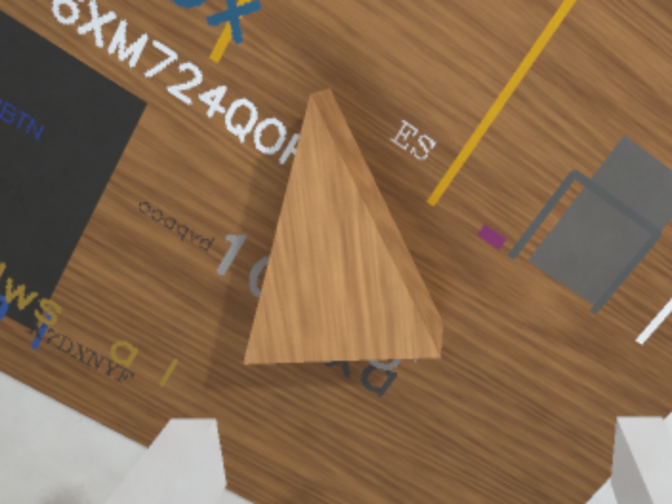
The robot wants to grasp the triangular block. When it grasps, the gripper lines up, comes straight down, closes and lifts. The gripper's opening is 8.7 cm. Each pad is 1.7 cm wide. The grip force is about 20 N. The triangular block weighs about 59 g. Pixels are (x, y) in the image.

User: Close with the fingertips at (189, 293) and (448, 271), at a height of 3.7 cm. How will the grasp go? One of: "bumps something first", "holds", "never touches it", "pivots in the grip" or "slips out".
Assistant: never touches it
